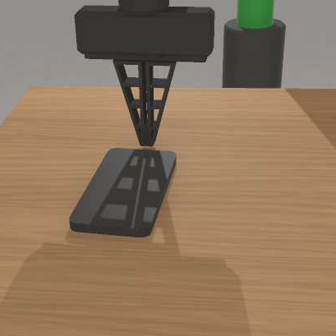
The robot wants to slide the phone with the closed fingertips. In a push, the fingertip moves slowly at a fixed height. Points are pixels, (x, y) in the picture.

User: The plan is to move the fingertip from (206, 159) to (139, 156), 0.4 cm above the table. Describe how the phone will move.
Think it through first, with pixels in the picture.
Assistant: In the picture, it goes mostly left.
The center of mass is at (127, 187).
The push's line passes above the center of mass.
Pushing left, above the center of mass, turns it counterclockwise.
Answer: It slides, and turns counterclockwise by about 25° (seen from above).
